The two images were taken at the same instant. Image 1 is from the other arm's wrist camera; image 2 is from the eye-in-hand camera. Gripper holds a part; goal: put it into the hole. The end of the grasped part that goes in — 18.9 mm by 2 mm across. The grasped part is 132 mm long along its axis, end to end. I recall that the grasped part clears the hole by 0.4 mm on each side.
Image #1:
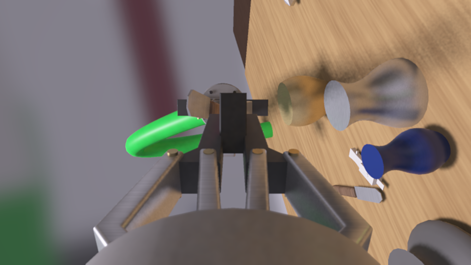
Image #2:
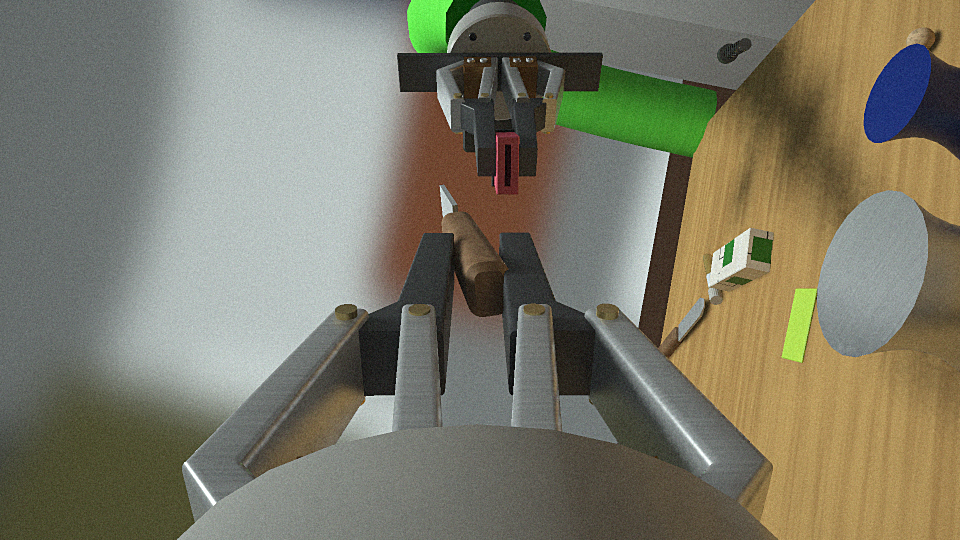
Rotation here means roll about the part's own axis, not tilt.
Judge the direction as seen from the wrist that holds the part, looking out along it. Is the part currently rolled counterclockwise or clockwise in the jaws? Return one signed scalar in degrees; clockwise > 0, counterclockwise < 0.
-5
